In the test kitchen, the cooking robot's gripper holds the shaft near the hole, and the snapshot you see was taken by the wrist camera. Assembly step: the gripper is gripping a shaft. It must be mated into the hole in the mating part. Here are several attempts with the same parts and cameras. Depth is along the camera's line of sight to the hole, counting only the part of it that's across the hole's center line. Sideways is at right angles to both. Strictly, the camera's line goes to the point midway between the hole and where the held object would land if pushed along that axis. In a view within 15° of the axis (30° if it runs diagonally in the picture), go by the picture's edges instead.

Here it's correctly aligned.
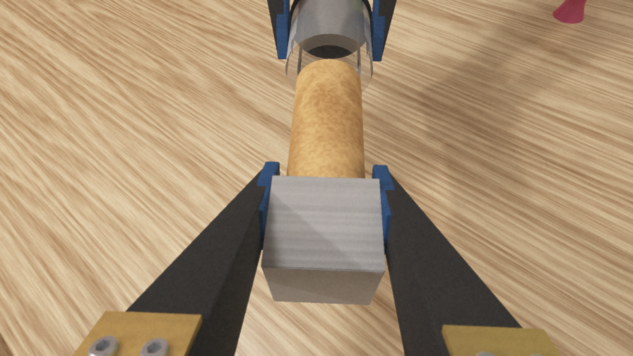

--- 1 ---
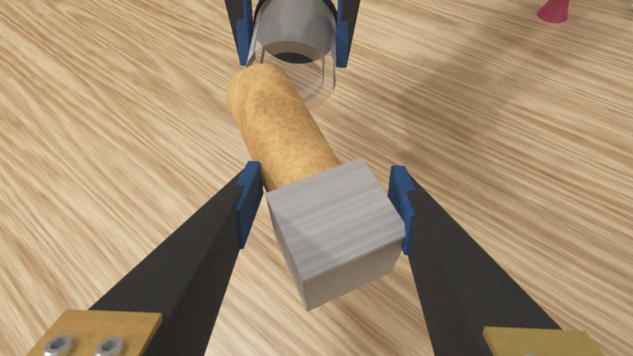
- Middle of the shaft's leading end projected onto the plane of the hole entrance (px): x=260, y=81

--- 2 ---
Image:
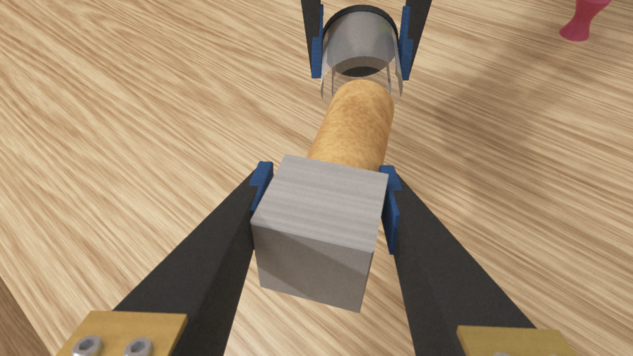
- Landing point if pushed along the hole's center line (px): x=361, y=87

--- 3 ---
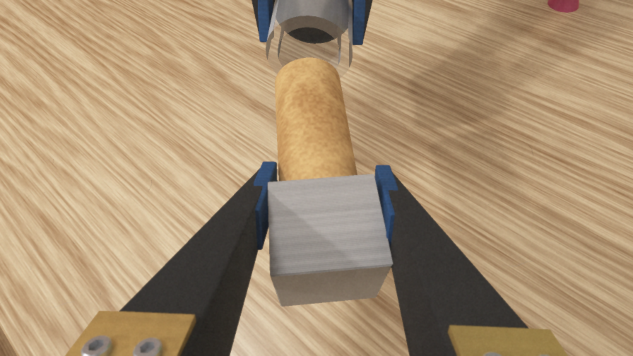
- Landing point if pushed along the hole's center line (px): x=309, y=59

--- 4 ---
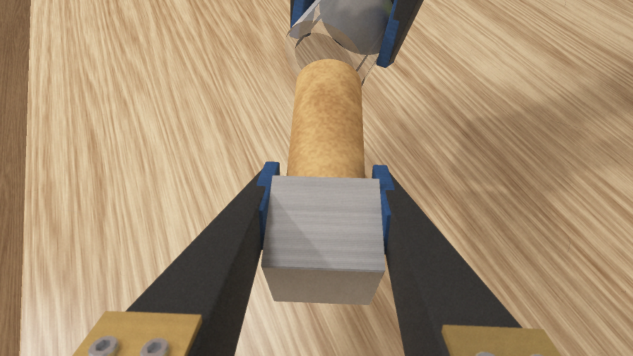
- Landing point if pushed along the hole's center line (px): x=335, y=76

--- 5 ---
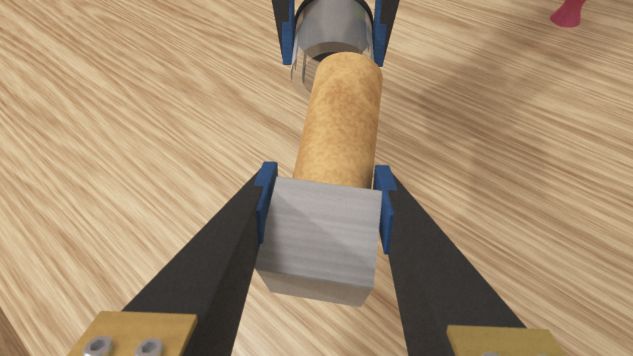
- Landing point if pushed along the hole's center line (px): x=348, y=58

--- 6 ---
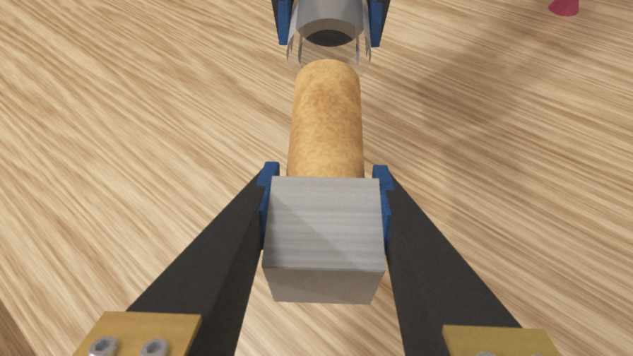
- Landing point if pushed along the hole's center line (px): x=328, y=57

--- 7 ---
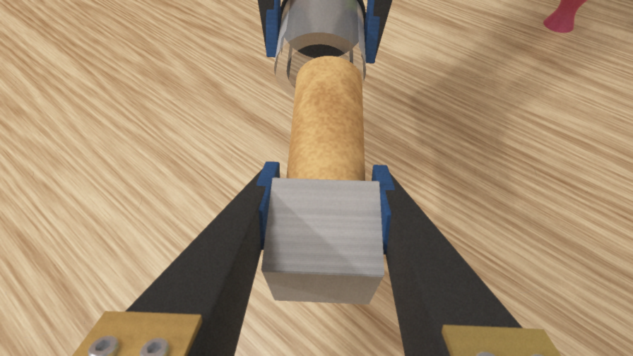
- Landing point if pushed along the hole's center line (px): x=329, y=78
